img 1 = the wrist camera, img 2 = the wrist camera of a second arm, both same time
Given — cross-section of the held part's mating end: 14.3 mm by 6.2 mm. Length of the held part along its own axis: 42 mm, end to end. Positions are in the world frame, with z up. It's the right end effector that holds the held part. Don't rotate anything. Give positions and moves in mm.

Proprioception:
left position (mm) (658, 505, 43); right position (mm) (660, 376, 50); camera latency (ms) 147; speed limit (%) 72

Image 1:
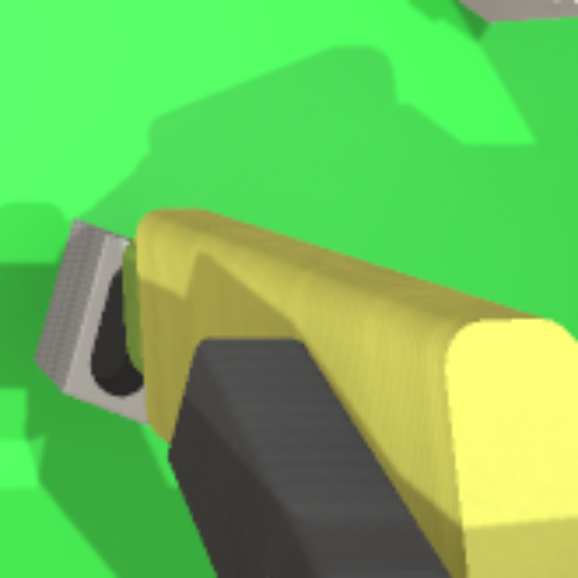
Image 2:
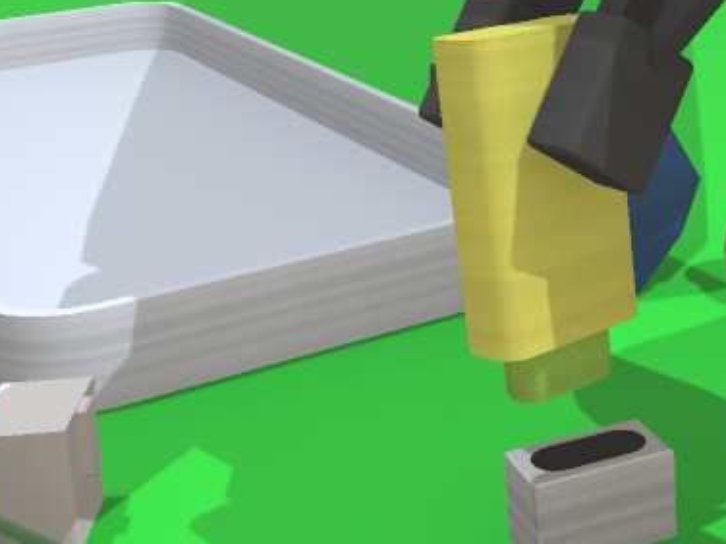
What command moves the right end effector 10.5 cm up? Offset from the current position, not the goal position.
(0, 0, 105)
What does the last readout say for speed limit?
72%
